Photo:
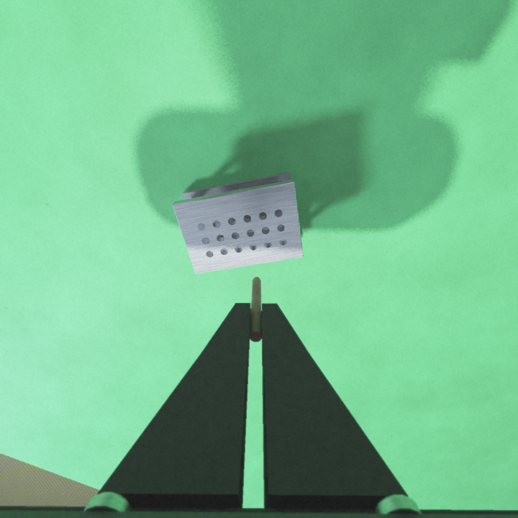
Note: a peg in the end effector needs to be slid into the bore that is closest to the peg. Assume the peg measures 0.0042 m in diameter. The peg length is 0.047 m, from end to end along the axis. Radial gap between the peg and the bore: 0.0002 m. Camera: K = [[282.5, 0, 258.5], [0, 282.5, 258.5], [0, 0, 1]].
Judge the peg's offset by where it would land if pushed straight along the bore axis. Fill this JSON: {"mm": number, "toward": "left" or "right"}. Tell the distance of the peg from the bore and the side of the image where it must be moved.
{"mm": 2.4, "toward": "left"}
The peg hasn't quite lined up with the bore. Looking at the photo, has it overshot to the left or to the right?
It has overshot to the right.
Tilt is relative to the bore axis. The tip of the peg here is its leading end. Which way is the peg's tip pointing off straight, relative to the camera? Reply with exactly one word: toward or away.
away
